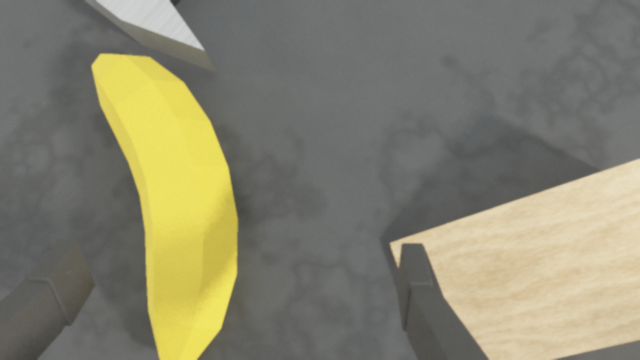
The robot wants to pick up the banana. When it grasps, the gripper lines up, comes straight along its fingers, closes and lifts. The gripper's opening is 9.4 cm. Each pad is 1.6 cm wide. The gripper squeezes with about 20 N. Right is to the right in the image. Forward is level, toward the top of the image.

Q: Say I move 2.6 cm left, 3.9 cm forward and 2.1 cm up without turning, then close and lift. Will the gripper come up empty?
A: Yes
